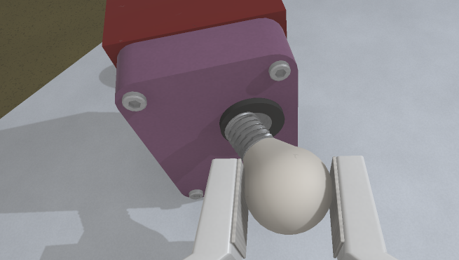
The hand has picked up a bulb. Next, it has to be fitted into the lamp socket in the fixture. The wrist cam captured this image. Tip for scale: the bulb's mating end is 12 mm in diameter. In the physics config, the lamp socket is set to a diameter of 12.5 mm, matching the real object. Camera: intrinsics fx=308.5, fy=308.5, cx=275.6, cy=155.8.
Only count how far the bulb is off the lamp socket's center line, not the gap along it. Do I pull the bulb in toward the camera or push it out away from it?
Push it out away from the camera, 3.9 mm.
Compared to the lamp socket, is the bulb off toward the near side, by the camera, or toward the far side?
Toward the near side, 3.9 mm.
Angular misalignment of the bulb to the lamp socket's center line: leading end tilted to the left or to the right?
Left
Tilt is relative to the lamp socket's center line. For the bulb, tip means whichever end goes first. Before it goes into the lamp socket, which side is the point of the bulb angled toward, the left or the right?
It's angled toward the left.
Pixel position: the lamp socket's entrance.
(253, 125)
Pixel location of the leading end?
(240, 125)
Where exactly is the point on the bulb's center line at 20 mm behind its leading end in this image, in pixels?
(275, 172)
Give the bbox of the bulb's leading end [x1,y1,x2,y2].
[224, 111, 256, 139]
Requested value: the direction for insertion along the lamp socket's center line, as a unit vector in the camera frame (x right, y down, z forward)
[-0.23, -0.82, 0.52]
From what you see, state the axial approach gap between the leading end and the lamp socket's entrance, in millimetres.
1.9
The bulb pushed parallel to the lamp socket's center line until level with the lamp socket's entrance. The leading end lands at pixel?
(239, 120)
